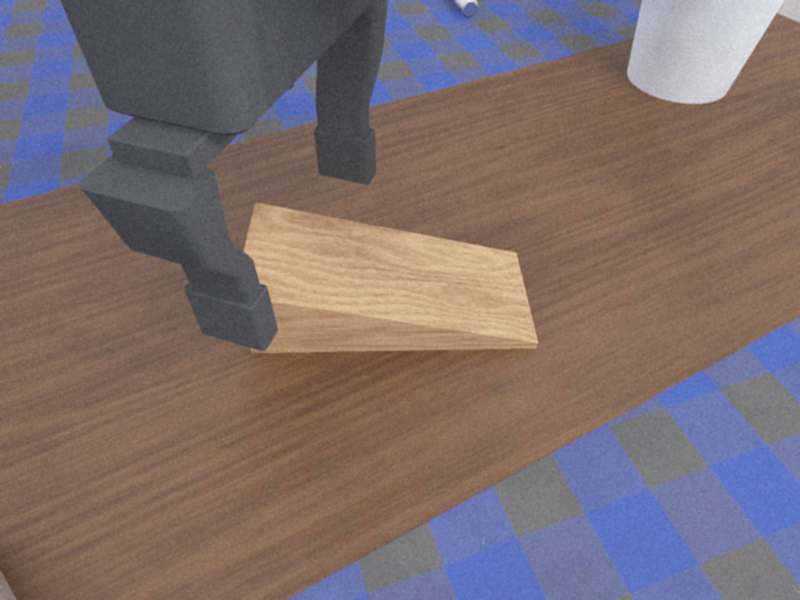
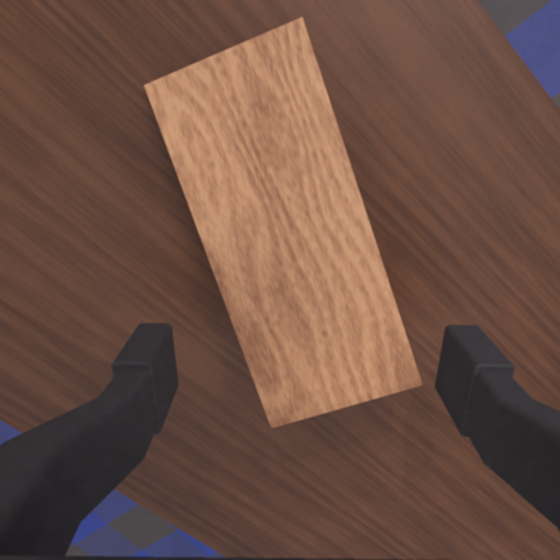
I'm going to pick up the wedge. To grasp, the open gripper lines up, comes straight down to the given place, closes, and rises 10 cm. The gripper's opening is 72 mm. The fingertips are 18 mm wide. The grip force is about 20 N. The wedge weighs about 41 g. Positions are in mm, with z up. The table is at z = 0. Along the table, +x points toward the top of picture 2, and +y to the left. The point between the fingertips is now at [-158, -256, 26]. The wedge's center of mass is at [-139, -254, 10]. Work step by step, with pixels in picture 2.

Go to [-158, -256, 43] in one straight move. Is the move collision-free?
Path of the gripper's tip: [307, 356] to [310, 398]
Height above the table: 26 mm to 43 mm
Nothing is in the way.
Answer: Yes
